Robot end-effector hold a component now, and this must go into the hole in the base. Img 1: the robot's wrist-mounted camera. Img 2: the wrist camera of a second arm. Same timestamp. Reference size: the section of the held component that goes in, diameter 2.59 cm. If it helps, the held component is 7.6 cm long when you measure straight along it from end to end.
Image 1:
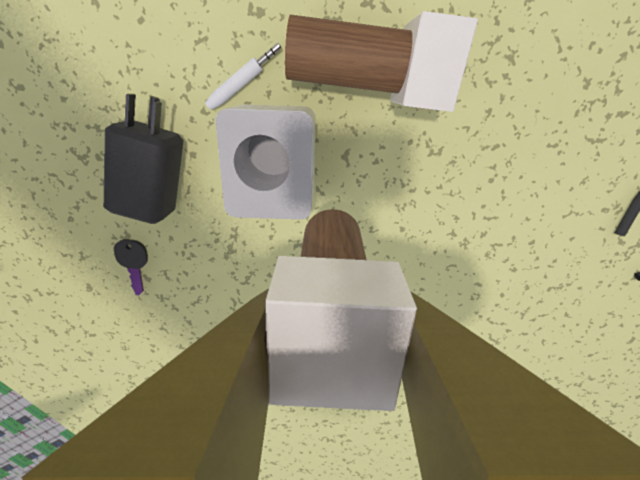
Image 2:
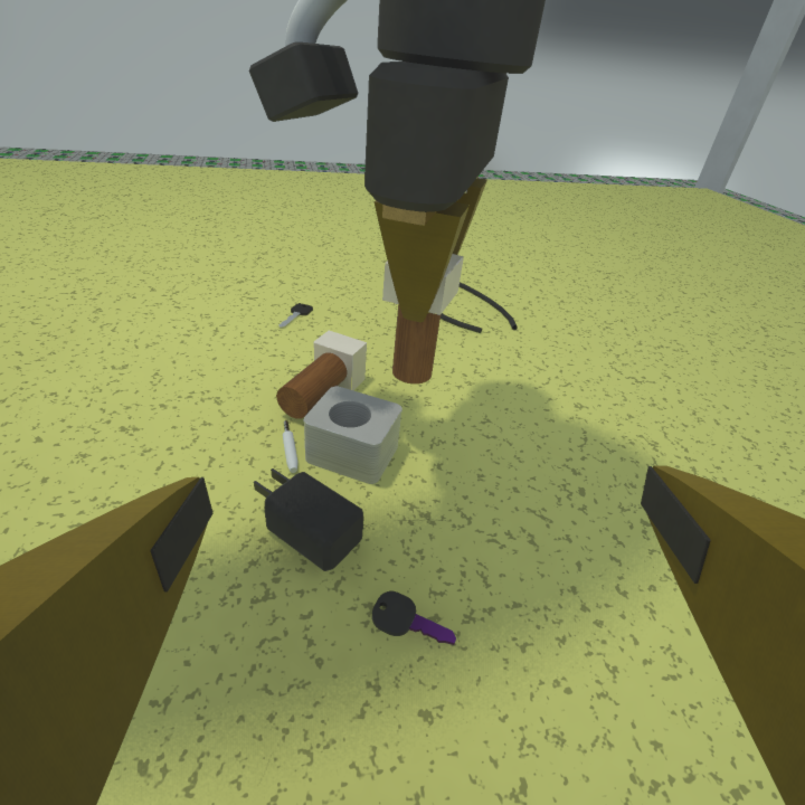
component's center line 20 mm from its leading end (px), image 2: [415, 346]
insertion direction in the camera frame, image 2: [-0.09, 0.80, 0.60]
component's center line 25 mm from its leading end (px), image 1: [333, 262]
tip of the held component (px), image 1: [332, 235]
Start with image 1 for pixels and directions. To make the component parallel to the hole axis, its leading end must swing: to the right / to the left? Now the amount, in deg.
0 degrees
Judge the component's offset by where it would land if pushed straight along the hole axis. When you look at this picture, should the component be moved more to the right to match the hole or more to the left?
left
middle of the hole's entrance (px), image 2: [350, 413]
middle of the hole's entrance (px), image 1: [261, 163]
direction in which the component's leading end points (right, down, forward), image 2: [-0.09, 0.80, 0.60]
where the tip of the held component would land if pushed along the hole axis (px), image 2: [409, 396]
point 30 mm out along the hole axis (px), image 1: [248, 180]
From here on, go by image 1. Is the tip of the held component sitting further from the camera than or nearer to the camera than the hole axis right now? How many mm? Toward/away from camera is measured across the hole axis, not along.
18.0 mm further
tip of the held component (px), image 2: [412, 372]
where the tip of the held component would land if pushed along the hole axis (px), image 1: [331, 219]
